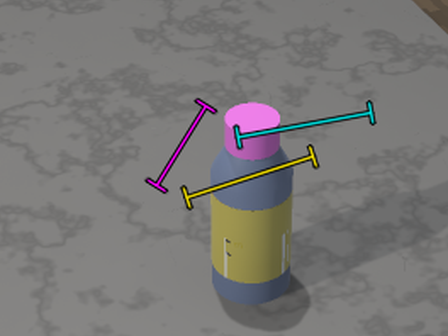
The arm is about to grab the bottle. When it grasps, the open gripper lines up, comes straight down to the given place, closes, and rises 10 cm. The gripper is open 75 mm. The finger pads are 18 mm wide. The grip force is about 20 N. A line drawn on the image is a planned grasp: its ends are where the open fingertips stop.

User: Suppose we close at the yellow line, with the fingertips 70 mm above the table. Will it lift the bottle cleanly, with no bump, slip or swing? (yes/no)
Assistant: yes
